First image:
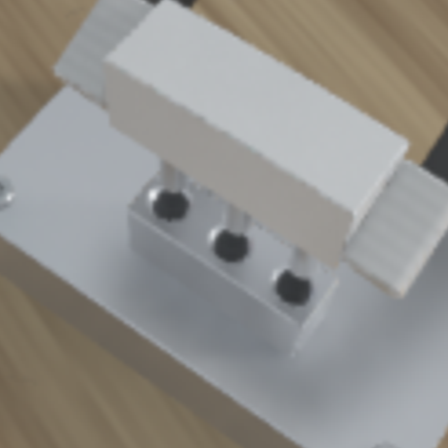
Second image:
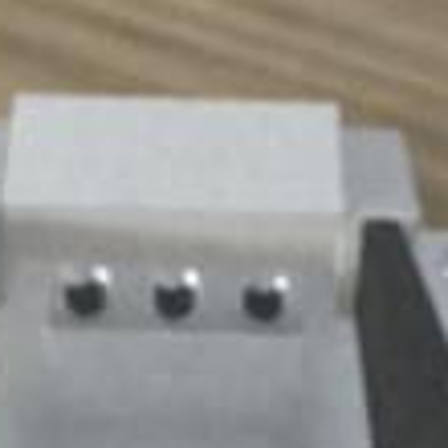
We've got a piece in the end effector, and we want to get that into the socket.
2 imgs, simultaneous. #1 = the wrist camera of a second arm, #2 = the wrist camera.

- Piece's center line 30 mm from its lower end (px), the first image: (253, 110)
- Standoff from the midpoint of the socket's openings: 8.5 mm
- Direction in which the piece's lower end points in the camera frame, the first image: [0.01, 0.34, 0.94]

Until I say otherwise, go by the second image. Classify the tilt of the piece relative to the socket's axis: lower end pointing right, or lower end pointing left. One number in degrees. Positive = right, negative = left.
0
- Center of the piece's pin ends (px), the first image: (238, 220)

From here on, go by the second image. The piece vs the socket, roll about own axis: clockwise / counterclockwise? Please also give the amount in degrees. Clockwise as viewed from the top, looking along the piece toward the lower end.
0°
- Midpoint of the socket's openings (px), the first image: (231, 243)
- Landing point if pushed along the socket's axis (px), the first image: (234, 244)
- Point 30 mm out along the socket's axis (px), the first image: (245, 144)
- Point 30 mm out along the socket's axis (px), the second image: (177, 195)
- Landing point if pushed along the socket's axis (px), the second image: (170, 295)
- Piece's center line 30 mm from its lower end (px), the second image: (174, 162)
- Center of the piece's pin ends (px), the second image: (170, 270)
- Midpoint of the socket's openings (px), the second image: (174, 295)

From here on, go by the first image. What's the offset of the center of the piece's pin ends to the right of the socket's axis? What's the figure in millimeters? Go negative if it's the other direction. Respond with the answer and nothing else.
+0.5

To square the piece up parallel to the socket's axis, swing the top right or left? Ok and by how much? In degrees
0°
